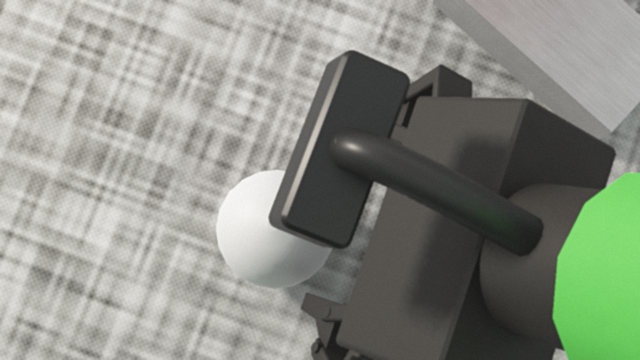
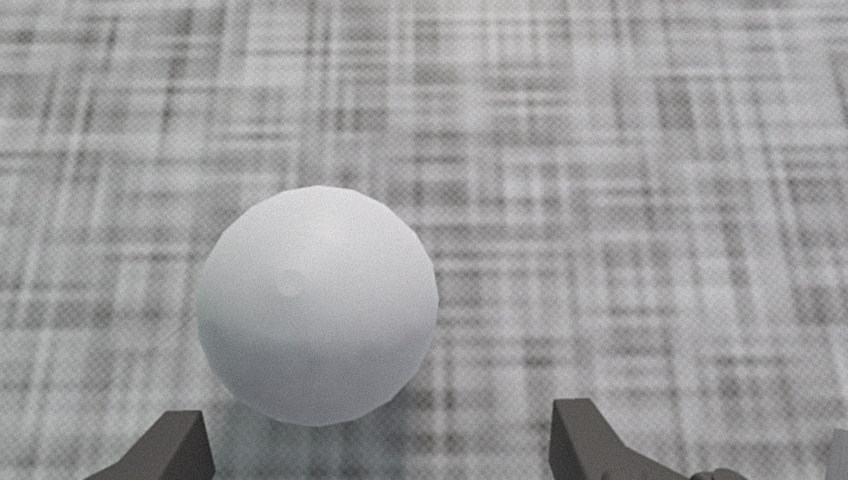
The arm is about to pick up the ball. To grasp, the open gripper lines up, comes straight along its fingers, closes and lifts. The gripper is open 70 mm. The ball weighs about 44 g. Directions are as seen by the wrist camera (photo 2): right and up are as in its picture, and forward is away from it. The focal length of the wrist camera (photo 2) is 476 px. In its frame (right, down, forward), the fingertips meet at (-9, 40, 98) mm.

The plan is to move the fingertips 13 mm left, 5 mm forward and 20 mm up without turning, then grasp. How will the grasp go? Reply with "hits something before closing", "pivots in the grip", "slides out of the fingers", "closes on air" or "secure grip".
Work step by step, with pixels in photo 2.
Open fingertips: (158, 340) and (484, 330)
Their height above the table: 29 mm
Way in: clear.
The fingers overlap it by 19 mm from their tips.
Width at the pads: 48 mm
Once gripped, the pads press on it about 15° from head-on.
Weight: about 44 g
Center of mass: (322, 302)
The pads can hold that.
Answer: secure grip
